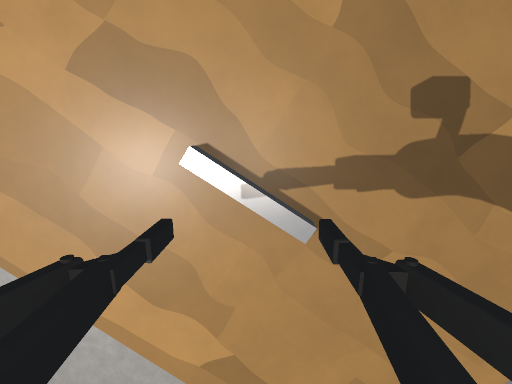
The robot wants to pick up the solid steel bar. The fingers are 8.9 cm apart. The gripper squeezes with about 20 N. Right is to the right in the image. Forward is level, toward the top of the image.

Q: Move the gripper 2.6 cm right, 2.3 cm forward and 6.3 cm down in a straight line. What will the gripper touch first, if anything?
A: Nothing
